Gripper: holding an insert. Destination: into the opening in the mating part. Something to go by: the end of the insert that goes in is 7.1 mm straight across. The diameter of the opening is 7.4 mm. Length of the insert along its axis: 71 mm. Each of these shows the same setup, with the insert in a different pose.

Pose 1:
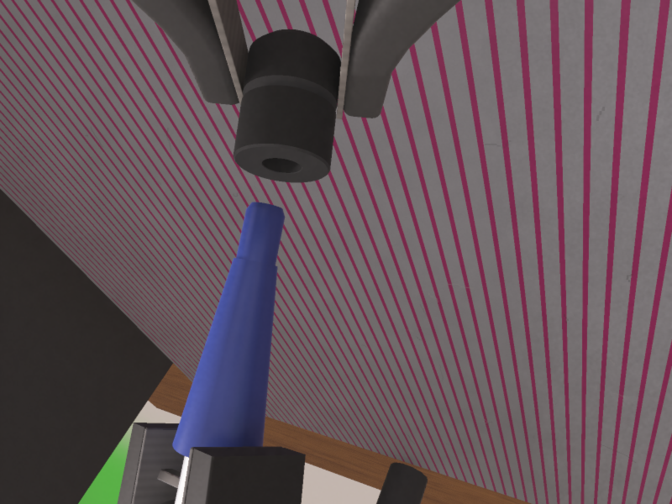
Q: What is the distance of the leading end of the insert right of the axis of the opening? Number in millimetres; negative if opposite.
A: -1.7
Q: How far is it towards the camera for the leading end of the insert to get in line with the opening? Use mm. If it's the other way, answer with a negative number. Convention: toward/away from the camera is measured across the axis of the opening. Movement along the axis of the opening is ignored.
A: -0.9
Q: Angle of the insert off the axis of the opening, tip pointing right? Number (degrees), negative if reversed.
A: 3.8
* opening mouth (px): [281, 166]
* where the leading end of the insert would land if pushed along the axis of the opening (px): [272, 163]

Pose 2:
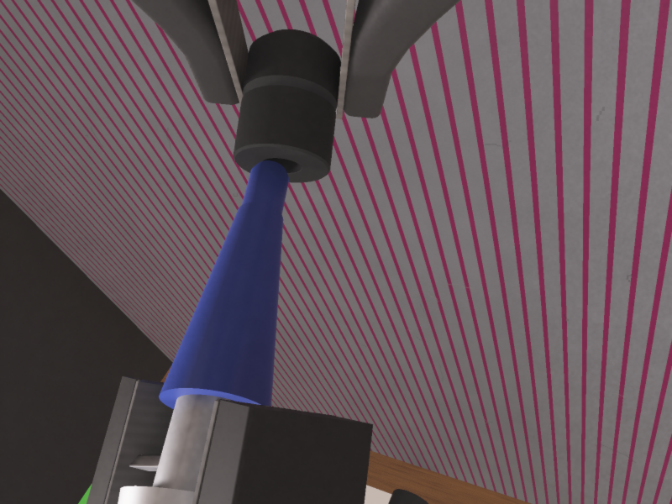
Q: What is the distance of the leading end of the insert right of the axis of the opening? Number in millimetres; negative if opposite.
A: -1.8
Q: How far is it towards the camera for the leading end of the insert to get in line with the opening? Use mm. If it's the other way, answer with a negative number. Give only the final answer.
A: -1.3
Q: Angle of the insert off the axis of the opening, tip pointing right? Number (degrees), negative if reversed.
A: 4.1
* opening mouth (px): [281, 166]
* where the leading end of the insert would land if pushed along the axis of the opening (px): [272, 162]

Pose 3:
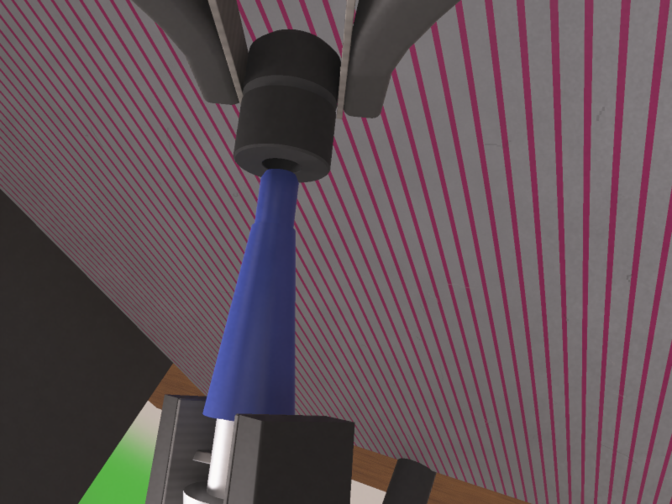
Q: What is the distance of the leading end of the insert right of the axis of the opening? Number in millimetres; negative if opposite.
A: 0.0
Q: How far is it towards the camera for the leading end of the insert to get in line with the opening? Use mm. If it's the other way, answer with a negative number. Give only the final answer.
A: 0.0
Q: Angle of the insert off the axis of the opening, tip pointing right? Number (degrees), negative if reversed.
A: 0.0
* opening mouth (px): [281, 166]
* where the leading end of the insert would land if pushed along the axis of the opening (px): [281, 166]

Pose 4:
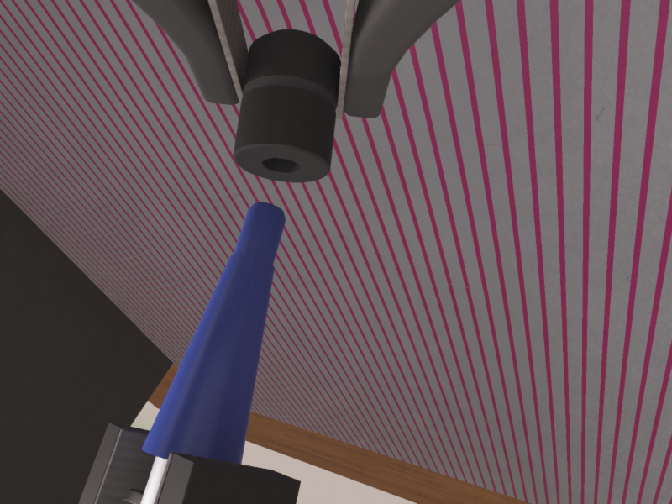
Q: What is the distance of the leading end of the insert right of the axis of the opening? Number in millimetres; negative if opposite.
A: -1.3
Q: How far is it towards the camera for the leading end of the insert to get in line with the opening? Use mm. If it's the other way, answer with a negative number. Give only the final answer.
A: -0.8
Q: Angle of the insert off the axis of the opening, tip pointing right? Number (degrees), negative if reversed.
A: 8.8
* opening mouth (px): [281, 166]
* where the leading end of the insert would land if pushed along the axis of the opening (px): [274, 163]
